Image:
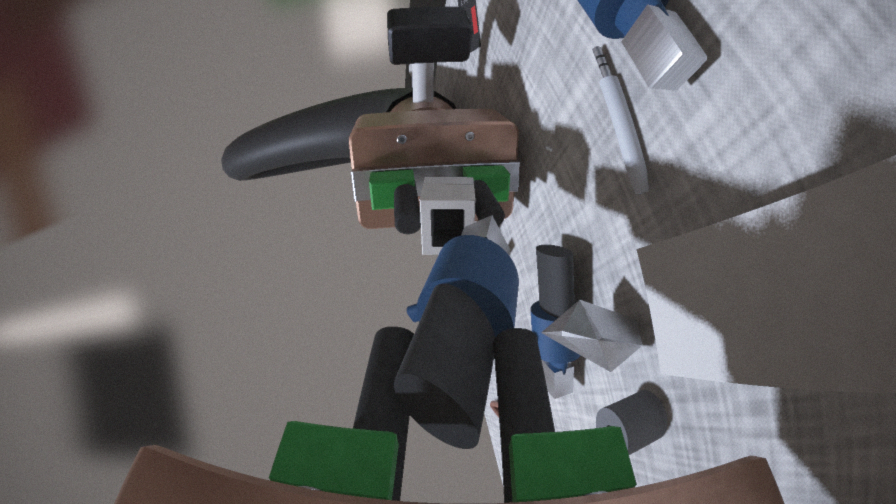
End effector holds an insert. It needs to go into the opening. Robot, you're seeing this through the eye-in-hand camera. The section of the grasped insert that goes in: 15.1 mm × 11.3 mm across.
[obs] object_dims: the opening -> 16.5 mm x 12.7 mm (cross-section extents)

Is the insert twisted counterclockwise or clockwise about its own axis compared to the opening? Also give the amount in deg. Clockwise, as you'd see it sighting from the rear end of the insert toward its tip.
30 degrees counterclockwise

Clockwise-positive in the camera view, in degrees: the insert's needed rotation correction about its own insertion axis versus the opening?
30°

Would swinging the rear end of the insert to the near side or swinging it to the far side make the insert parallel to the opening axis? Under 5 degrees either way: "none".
none

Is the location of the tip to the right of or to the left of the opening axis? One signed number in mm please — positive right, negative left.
15.0

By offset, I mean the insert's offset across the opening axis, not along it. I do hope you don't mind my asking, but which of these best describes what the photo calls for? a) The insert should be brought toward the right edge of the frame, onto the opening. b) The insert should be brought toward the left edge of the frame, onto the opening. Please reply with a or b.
b

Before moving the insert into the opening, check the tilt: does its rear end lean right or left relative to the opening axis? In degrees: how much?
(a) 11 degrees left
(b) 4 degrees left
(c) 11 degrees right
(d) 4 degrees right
a

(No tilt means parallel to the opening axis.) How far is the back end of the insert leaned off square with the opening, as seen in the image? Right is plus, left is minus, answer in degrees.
-11°

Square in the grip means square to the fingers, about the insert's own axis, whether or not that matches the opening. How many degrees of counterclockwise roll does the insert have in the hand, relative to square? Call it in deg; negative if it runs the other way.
30
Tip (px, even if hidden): (487, 237)
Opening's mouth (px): (447, 228)
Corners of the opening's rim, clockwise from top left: (430, 209), (464, 209), (463, 247), (431, 246)
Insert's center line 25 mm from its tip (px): (478, 274)
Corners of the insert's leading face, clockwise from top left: (466, 226), (492, 215), (509, 248), (483, 257)
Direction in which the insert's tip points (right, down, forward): [0.22, -0.49, 0.84]
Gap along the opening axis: 6.4 mm
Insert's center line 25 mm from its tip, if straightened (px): (493, 277)
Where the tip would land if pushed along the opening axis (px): (486, 228)
